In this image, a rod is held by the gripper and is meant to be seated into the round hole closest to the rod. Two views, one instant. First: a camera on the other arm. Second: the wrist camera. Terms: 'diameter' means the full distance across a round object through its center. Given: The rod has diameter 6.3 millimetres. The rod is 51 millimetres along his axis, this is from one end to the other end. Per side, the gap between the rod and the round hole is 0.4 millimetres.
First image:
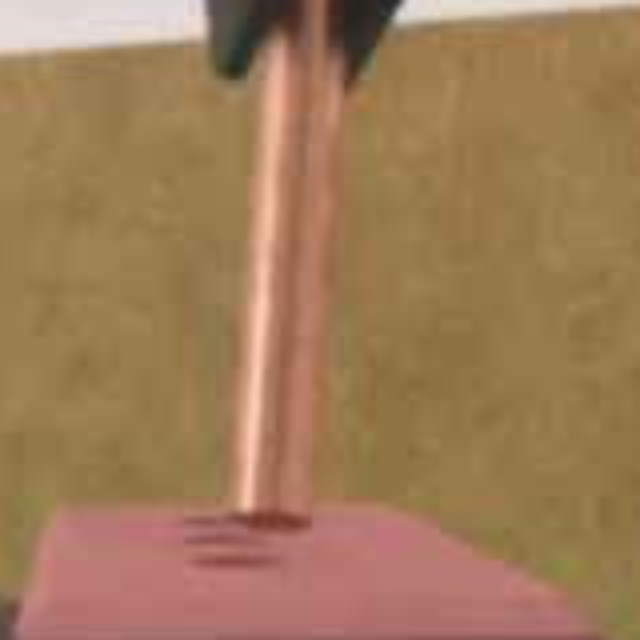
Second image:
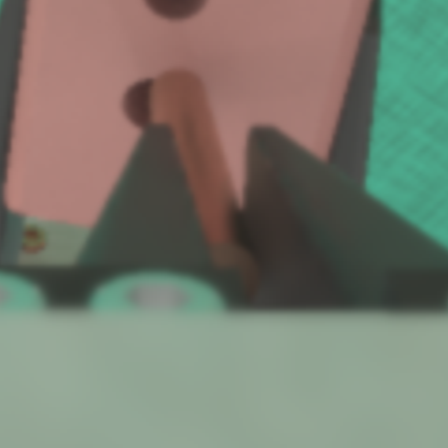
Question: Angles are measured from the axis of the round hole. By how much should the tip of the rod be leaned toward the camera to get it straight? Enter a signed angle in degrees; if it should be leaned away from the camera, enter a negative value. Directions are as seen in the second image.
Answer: 19°
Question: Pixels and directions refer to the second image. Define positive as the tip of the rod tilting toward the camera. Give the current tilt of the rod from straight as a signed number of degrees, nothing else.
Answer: -19
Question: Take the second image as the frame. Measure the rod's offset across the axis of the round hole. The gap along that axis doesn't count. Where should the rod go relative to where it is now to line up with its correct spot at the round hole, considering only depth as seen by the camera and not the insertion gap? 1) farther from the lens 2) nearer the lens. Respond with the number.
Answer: 1
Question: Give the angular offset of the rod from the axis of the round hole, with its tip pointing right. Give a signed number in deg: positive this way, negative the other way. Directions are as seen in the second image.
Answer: -6
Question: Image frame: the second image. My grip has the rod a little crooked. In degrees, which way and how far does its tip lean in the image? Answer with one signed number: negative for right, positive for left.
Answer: 6°
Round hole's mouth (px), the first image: (239,561)
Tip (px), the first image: (268,521)
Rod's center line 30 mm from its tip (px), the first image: (299,128)
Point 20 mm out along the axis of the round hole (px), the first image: (241,269)
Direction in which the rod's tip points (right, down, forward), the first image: [-0.09, 0.99, -0.12]
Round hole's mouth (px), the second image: (153,105)
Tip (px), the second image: (177,96)
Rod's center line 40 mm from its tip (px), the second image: (208,231)
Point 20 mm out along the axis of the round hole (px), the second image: (133,219)
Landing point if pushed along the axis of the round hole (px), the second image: (179,83)
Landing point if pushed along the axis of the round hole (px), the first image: (268,555)
